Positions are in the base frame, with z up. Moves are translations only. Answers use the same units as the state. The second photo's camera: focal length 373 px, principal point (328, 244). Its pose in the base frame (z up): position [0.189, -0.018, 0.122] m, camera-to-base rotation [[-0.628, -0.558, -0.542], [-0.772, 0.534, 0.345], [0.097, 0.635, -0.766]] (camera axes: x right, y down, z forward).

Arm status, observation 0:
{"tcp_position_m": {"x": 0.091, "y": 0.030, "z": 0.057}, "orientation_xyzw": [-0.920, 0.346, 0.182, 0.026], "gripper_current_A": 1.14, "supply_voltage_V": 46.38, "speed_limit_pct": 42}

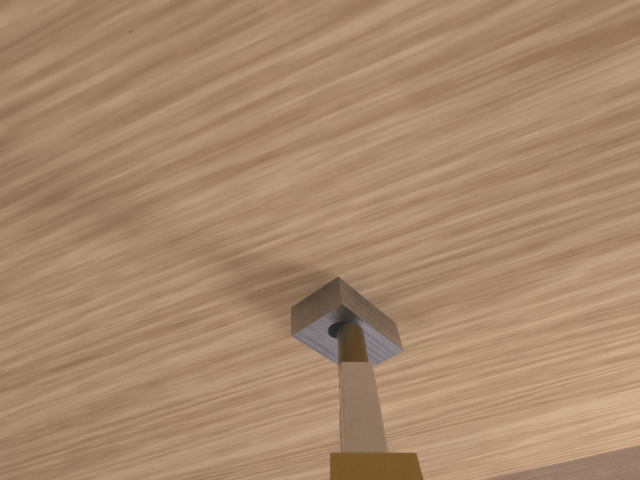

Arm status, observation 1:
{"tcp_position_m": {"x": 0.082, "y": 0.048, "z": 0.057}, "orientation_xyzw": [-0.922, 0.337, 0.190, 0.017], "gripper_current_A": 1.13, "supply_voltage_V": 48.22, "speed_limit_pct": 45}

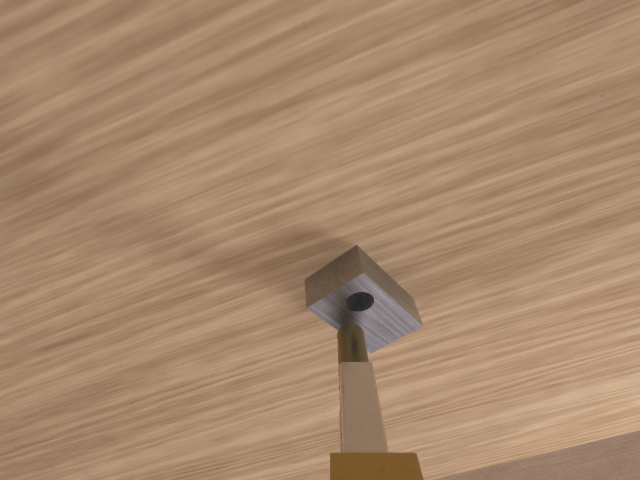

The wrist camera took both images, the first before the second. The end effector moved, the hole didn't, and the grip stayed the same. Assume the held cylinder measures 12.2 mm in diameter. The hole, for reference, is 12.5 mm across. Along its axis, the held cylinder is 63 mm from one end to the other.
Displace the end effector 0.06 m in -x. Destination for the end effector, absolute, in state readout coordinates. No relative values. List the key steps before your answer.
Now at {"x": 0.082, "y": 0.048, "z": 0.057}
Move by {"x": -0.060, "y": 0.000, "z": 0.000}
x: 0.082 - 0.060 = 0.022
y: 0.048 + 0.000 = 0.048
z: 0.057 + 0.000 = 0.057
=> {"x": 0.022, "y": 0.048, "z": 0.057}
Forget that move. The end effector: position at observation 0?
{"x": 0.091, "y": 0.030, "z": 0.057}
